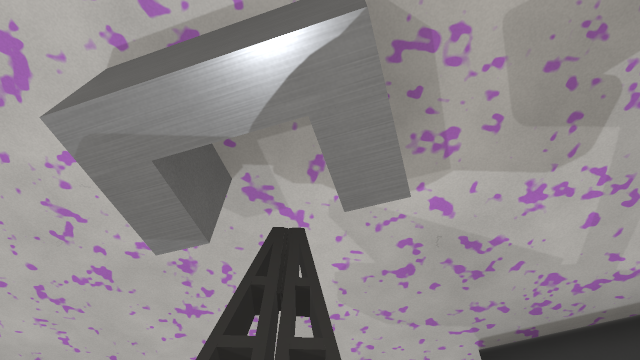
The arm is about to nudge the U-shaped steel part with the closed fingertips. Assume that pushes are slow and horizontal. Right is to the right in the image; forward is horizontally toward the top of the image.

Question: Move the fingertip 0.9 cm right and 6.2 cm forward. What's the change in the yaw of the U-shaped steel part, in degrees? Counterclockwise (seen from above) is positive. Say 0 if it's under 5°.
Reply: 28

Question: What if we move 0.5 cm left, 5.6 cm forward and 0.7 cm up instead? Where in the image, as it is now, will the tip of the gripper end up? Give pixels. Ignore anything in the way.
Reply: (254, 83)

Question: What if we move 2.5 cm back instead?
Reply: (292, 284)
